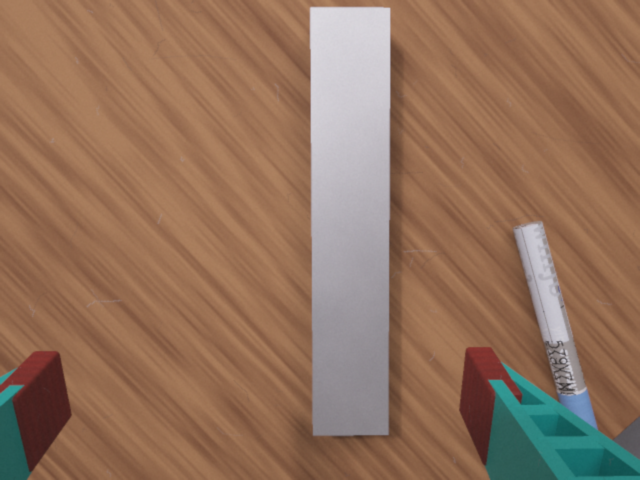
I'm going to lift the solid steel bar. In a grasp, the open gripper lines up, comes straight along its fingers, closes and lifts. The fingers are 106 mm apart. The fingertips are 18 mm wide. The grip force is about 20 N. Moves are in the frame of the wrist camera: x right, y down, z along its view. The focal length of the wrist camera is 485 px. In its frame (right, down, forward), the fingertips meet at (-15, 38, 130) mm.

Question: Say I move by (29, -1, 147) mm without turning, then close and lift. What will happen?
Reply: It swings in the fingers, since they grip too far from its center of mass.
